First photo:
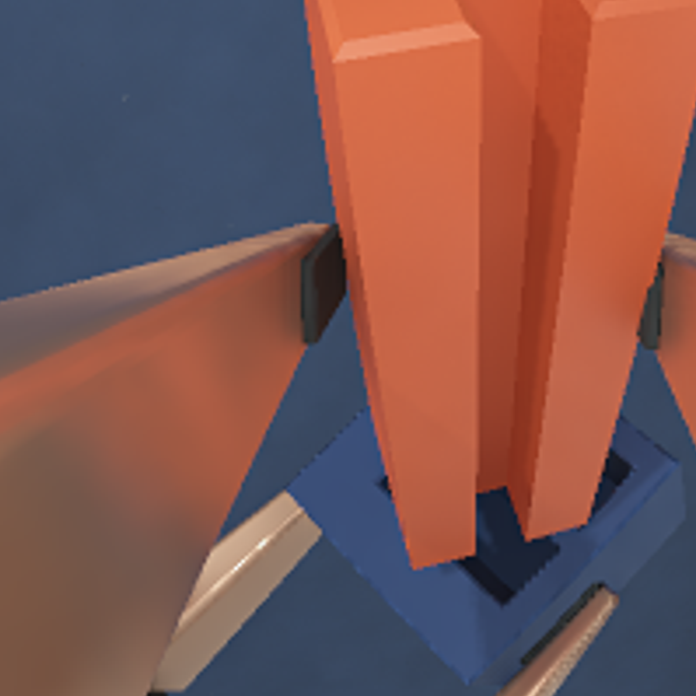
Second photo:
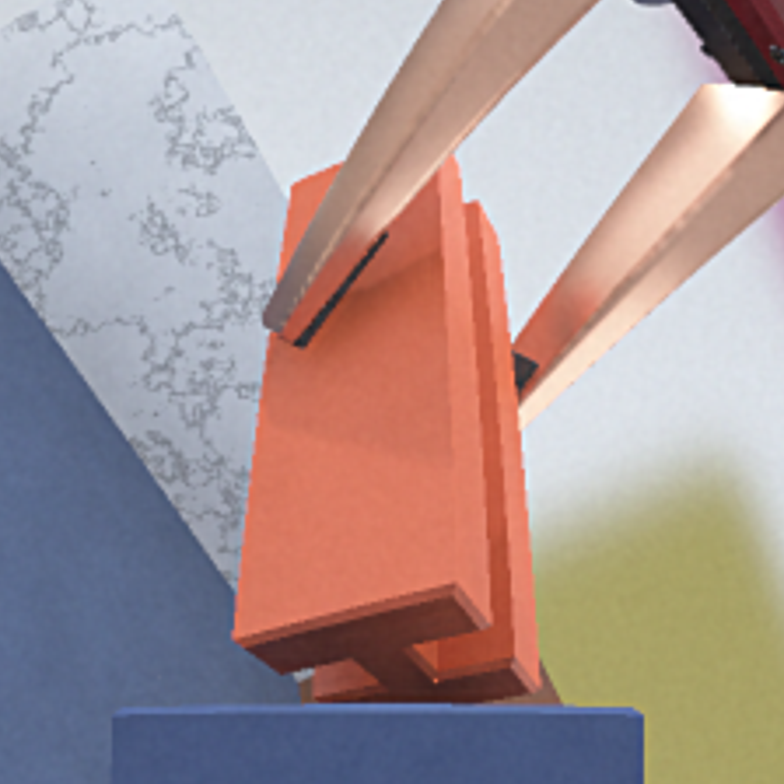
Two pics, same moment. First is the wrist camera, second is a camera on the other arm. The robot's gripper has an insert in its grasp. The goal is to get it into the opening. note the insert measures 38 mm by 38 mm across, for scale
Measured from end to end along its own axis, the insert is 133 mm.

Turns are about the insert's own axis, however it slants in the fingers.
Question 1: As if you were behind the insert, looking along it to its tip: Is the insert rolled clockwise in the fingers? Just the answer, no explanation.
No

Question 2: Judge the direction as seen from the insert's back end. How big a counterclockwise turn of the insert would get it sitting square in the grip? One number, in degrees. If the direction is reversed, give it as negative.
-17

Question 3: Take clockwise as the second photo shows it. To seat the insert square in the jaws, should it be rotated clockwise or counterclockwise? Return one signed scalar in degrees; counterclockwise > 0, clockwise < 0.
17

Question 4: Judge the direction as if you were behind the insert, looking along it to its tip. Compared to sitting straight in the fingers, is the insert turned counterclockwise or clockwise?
Counterclockwise

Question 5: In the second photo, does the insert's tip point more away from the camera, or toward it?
Toward
